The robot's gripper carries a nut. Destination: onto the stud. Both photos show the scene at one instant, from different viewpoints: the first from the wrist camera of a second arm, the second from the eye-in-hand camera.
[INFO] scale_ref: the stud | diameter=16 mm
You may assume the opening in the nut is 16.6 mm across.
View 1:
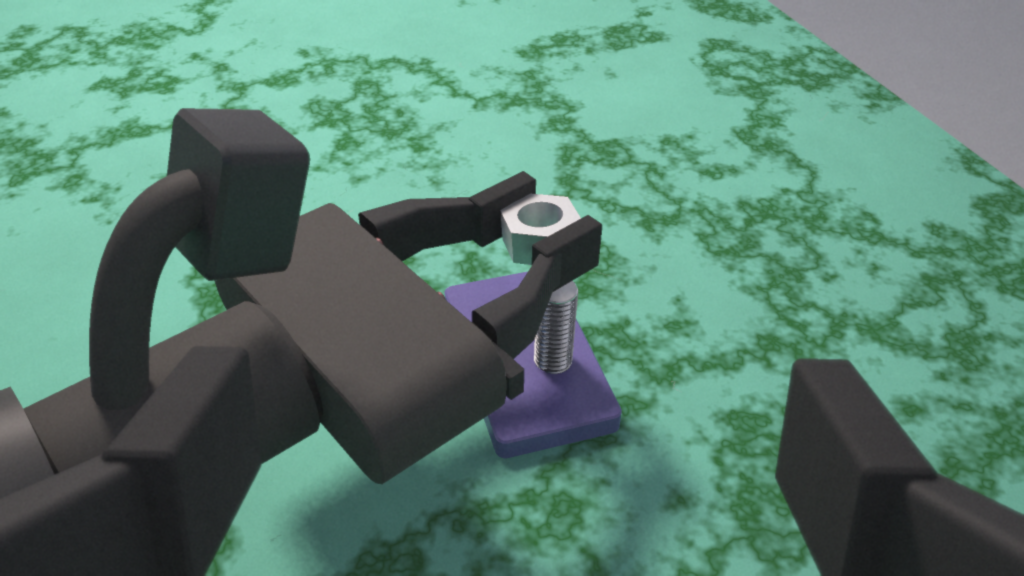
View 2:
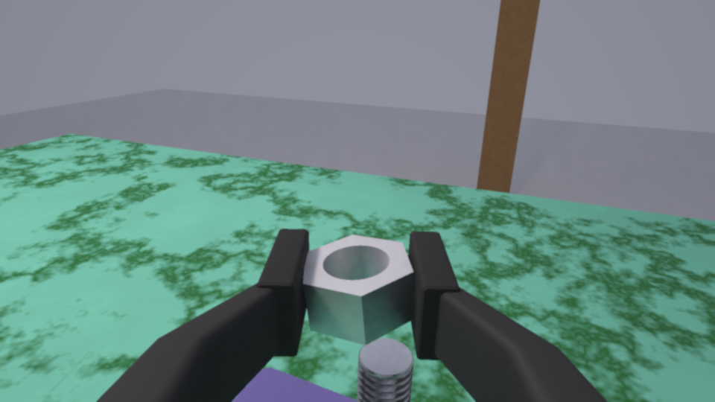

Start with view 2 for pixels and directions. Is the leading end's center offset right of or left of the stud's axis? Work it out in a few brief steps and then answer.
Leading end at [360, 307], stud at [385, 355]
Gap along the axis ≈ 17.8 mm
Pushed straight on, it lands at [359, 361]
Its miss has a component of 26.6 px left
Scale that way ≈ 3.62 px/mm
Offset = 26.6 / 3.62 = 7.3 mm
Answer: Left
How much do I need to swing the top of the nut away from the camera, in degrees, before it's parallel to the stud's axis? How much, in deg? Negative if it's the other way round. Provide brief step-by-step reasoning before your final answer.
If it were straight, the nut would be seen about 54° from end-on
It's seen about 54° from end-on
Its top leans 54 - 54 = 0°
Answer: 0
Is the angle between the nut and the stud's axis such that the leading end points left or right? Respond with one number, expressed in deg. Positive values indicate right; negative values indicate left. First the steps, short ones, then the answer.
Leading end at [360, 307]
10 mm back along its center line: [357, 274]
If it were straight, that would be at [361, 273]
The difference has a component of 3.7 px left
At about 4.0 px/mm, that's 3.7 / 4.0 = 0.9 mm
Its top leans asin(0.9 / 10) = 5° that way, so its leading end points right
Answer: 5
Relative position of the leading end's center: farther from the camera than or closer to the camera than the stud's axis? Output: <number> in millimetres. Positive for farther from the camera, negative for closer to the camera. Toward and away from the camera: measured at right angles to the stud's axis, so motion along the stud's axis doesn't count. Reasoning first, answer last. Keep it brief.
View 2: leading end at [360, 307], stud at [385, 355]
View 1: leading end at [541, 245], stud at [557, 288]
Let g be the gap along the axis, d the offset away from view 2's camera, and s the offset to the right in view 2
s ≈ -7.3 mm
In view 2 it looks 11.2 mm out along the axis: 0.75 g + 0.66 d + 0.03 s = 11.2
In view 1 it looks -7.0 mm across the axis (right is positive): 0.74 d + 0.68 s = -7.0
Solving: g = 17.6 mm, d = -2.8 mm
Answer: -2.8
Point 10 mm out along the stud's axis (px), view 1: [559, 268]
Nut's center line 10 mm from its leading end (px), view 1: [540, 222]
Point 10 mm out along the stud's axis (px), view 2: [387, 326]
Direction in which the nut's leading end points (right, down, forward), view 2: [0.08, 0.92, 0.38]
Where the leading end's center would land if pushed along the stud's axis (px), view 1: [539, 280]
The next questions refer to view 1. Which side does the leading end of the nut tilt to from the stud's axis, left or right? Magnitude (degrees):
Right, 4°
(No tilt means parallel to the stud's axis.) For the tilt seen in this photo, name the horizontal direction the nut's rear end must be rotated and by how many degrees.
Right, 4°
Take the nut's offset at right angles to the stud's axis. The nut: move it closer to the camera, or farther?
Closer
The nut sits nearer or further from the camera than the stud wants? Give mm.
Further, 3.6 mm.
